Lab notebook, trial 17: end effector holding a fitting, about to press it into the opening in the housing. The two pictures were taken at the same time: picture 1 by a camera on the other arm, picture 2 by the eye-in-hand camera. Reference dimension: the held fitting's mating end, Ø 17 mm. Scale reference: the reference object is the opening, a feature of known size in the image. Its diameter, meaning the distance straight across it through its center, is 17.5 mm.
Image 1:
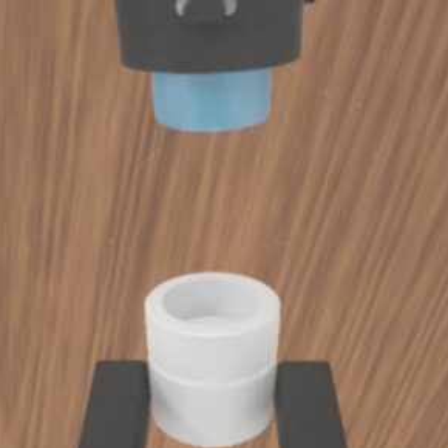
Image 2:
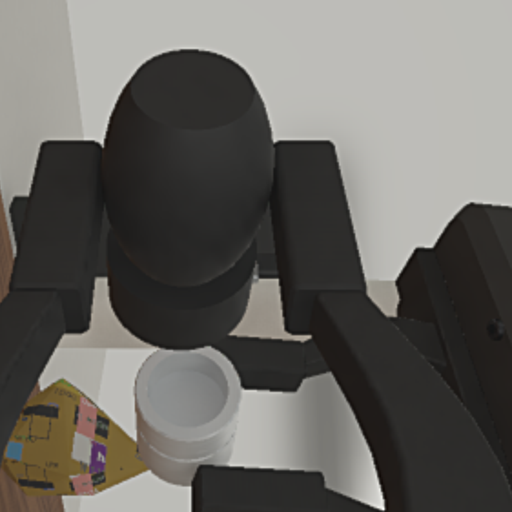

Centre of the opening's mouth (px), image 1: (212, 300)
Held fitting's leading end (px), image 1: (212, 117)
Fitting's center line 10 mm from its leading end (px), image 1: (210, 41)
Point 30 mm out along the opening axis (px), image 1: (213, 113)
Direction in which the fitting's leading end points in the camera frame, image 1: [0.04, 0.82, 0.58]
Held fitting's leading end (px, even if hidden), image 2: (177, 311)
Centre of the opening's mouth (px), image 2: (187, 388)
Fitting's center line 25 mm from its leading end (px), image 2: (183, 227)
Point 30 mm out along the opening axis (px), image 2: (191, 307)
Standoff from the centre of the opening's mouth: 28.9 mm
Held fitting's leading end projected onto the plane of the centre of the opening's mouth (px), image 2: (175, 388)
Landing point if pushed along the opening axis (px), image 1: (212, 293)
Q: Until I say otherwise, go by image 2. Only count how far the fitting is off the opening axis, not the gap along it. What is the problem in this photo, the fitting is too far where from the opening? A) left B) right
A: A
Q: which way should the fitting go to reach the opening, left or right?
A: right
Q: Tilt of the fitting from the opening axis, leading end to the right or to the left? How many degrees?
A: 1° left
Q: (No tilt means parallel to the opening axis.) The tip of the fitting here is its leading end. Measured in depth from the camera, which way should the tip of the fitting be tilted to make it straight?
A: Toward the camera
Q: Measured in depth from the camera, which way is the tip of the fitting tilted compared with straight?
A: Away from the camera
